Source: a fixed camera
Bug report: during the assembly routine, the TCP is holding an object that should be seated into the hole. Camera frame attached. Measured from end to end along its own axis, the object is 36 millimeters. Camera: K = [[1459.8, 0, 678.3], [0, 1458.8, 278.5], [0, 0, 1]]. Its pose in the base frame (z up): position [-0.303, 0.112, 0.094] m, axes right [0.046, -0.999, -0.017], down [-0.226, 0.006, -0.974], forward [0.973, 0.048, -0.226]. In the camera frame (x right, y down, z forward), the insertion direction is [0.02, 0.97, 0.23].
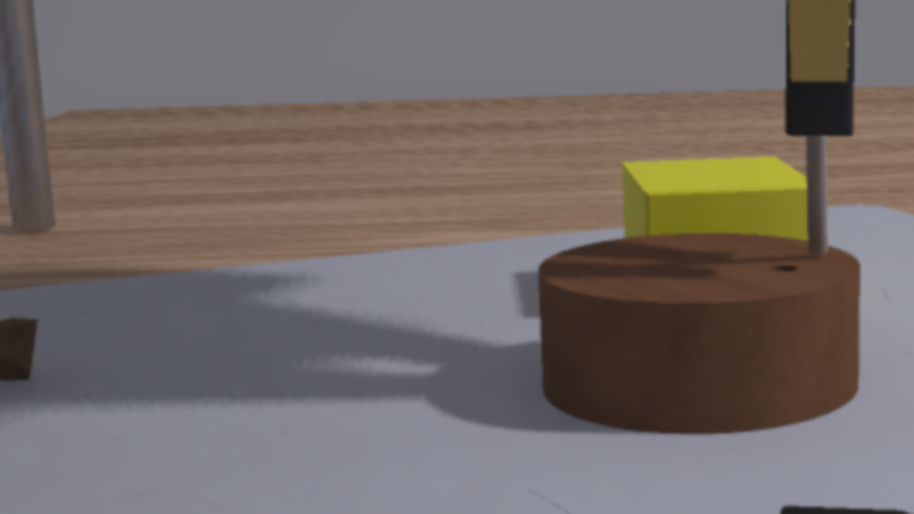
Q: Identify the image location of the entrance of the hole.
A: [784, 268]
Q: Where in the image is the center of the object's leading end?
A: [817, 250]
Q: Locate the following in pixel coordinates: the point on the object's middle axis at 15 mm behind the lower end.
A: [816, 189]
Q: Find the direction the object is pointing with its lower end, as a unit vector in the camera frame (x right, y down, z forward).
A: [0.06, 0.86, 0.51]
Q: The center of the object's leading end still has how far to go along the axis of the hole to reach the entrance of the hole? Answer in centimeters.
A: 0.2 cm
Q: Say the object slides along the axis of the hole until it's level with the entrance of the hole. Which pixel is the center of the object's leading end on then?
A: [817, 257]
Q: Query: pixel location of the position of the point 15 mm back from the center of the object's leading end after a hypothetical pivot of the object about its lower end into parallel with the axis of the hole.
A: [818, 182]
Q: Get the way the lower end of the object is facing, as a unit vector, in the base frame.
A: [0.30, -0.03, -0.95]
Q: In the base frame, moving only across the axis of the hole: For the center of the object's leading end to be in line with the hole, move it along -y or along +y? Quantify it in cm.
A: 0.8 cm +y
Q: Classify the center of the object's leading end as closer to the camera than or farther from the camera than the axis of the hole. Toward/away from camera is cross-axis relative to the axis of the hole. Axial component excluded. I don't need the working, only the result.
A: Farther
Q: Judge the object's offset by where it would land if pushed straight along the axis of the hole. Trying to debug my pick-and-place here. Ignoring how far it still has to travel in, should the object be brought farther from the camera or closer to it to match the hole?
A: Closer
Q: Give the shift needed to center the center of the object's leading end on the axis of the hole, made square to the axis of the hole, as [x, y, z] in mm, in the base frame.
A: [-10.8, 7.6, 0.0]
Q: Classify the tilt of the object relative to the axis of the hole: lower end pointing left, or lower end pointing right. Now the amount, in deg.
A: 1.2° right
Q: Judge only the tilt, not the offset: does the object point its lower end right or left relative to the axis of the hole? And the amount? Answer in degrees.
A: 1.2° right
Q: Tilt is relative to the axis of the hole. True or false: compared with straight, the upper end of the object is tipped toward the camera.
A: True
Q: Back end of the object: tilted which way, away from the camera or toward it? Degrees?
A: Toward the camera, 17.6°
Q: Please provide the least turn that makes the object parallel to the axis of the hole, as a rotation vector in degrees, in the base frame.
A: [2, 18, 0]
